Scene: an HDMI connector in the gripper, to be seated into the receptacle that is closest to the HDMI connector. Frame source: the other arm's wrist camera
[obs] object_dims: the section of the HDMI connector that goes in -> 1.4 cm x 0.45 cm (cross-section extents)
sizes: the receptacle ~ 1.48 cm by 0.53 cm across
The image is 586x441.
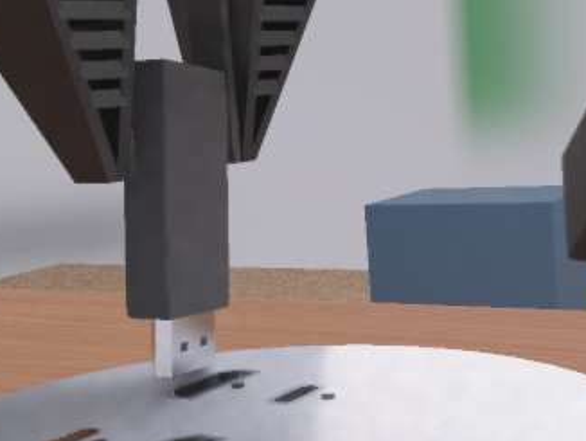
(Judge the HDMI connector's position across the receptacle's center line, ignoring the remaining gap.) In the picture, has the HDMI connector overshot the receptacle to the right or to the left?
It has overshot to the left.
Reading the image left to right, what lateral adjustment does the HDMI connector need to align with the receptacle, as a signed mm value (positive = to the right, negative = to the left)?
+4.1 mm
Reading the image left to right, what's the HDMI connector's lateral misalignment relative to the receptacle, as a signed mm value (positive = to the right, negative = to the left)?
-4.1 mm
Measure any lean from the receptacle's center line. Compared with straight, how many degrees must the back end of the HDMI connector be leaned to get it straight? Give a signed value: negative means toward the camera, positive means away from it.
-5°
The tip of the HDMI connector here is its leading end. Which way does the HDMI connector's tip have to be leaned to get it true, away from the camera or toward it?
Away
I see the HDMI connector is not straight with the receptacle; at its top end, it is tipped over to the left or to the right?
It is tipped to the right.
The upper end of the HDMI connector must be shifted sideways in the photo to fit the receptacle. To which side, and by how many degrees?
Left, 5°
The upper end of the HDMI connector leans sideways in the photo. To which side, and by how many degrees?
Right, 5°
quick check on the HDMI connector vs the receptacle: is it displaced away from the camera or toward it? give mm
away from the camera, 3.9 mm
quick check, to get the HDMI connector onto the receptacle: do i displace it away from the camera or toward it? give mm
toward the camera, 3.9 mm
